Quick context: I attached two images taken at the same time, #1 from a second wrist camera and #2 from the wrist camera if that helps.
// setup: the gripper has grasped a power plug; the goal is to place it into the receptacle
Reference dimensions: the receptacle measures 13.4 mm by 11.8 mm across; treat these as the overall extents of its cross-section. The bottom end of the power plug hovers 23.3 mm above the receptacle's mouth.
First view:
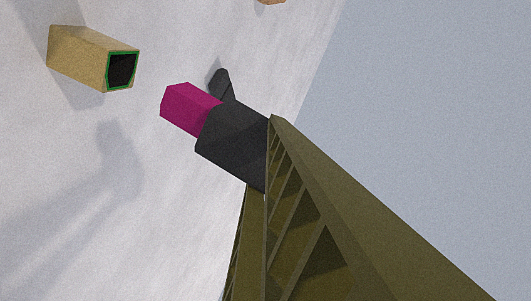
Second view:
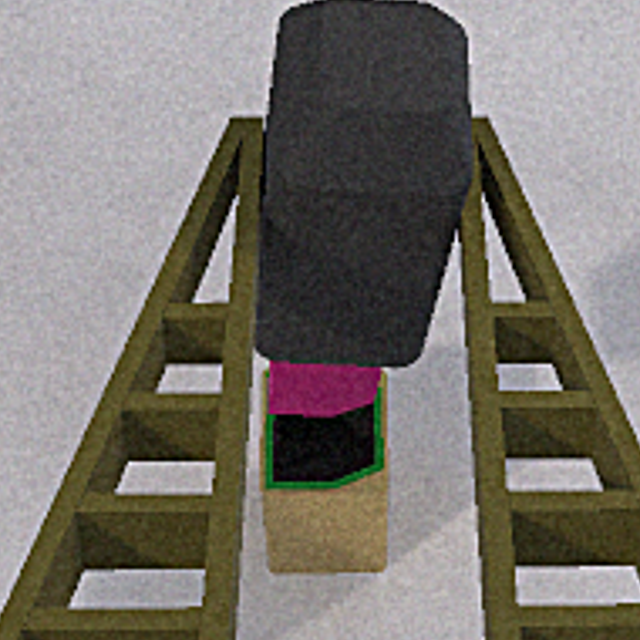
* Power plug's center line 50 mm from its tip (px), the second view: (378, 72)

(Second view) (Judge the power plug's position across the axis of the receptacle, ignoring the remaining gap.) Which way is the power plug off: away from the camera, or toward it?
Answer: toward

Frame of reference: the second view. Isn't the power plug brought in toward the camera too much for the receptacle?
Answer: Yes
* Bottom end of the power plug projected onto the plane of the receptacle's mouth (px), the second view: (325, 460)
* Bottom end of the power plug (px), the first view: (171, 98)
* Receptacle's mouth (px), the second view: (324, 428)
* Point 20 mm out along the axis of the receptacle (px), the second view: (320, 345)
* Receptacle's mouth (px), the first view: (121, 70)
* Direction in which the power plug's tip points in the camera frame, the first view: [-0.85, -0.51, 0.12]
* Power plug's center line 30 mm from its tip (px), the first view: (249, 144)
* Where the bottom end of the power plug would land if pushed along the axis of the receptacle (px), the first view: (113, 71)
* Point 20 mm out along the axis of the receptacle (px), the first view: (170, 92)
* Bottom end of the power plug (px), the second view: (321, 363)
